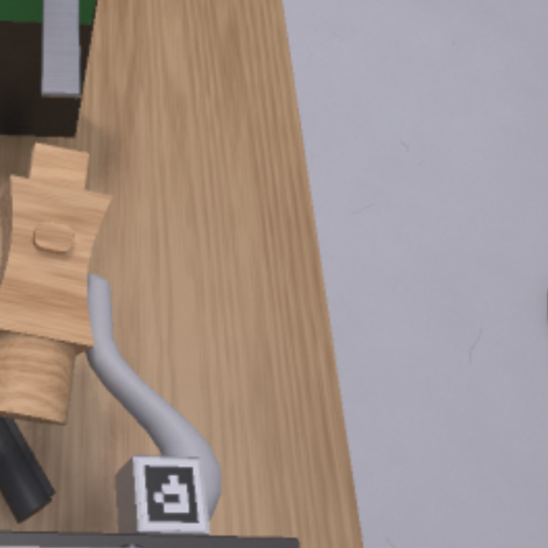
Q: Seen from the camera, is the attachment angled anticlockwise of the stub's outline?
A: No
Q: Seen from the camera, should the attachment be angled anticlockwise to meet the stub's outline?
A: Yes
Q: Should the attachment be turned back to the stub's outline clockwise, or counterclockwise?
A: counterclockwise
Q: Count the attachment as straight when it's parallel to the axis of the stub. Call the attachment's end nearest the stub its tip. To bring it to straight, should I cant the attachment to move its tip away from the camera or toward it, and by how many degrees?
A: Tip away from the camera, 9.9°
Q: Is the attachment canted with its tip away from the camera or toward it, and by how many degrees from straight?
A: Tip toward the camera, 9.9°
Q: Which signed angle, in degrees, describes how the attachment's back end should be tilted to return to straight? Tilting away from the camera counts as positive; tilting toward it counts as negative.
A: -9.9°
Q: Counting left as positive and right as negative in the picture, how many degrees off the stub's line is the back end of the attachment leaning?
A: 8.5°
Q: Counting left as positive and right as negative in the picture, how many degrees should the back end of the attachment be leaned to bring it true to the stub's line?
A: -8.5°
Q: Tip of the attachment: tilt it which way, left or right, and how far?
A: 8.5° to the left
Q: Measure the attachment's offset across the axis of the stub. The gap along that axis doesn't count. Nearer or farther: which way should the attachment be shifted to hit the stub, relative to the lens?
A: Nearer
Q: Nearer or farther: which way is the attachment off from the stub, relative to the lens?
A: Farther
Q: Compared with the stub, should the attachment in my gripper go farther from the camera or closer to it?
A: It should go closer to the camera.
